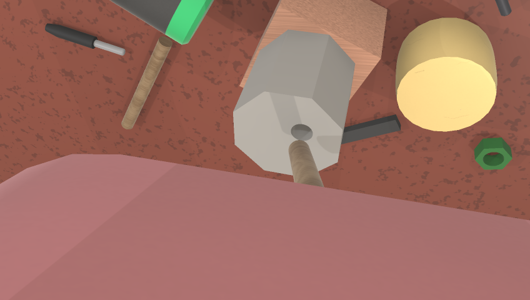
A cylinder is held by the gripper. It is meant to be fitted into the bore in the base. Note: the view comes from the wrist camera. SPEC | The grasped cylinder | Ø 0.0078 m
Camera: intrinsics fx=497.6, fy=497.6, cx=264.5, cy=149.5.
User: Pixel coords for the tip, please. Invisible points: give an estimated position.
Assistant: (299,150)

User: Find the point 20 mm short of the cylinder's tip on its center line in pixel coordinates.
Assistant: (303,165)

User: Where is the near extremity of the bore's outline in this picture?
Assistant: (303,124)

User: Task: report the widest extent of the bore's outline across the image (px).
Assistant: 22

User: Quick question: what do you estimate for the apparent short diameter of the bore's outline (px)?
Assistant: 16

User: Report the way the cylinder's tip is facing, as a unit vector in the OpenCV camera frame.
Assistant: [0.00, -0.24, 0.97]

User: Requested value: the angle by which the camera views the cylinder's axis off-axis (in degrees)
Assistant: 14

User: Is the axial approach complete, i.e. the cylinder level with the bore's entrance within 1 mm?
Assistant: No

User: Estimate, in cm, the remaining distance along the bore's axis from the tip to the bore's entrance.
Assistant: 0.76 cm

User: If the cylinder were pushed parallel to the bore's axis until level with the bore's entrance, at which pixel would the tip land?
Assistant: (302,136)

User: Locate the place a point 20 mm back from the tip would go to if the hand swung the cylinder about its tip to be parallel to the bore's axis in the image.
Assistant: (288,191)

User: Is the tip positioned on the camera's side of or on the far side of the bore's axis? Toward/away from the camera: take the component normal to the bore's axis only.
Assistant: Far side

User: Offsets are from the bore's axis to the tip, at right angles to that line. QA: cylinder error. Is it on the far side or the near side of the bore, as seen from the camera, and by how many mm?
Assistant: Far side, 1.9 mm

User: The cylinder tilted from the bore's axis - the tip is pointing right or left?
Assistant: Left

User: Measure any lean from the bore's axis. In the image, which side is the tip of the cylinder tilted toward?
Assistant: Left

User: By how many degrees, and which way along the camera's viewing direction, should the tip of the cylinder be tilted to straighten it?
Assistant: 33° toward the camera
